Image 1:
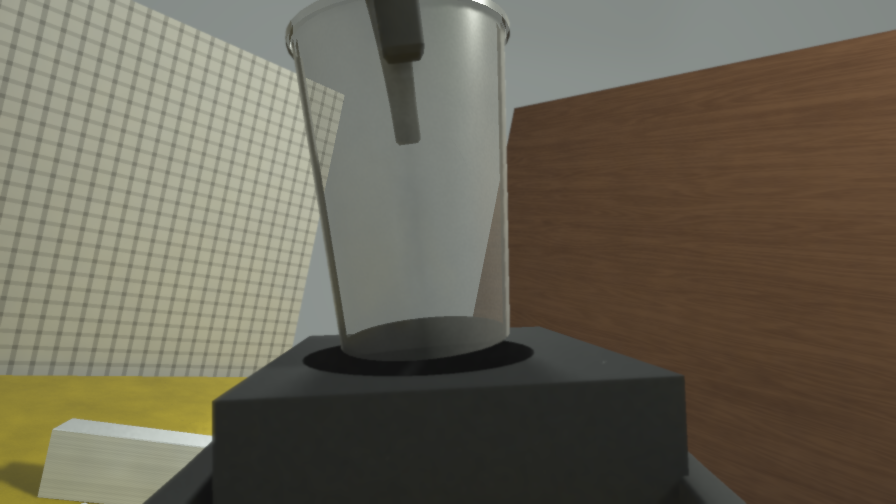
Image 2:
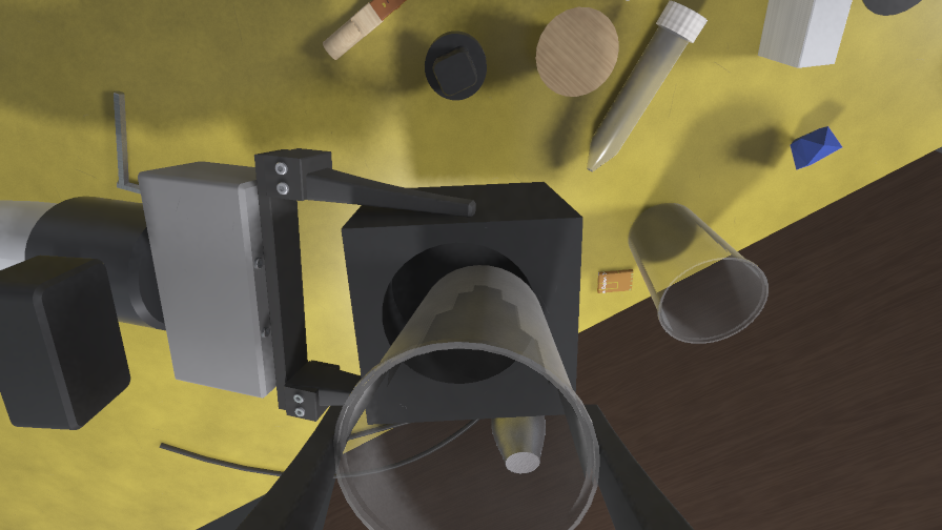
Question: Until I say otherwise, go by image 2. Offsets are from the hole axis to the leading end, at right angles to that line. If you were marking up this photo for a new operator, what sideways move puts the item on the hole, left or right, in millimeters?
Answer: Left, 8.5 mm
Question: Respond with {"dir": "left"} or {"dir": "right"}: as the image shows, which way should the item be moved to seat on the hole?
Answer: {"dir": "left"}
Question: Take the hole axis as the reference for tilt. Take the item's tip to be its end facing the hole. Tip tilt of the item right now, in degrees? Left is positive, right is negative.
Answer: -6°
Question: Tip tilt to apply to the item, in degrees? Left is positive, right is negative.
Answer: +6°
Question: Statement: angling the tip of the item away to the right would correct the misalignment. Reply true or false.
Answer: false
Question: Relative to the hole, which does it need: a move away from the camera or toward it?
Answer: toward
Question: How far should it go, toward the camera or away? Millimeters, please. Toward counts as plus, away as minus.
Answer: +2.6 mm
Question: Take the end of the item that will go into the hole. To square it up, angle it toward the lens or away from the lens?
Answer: Toward the lens
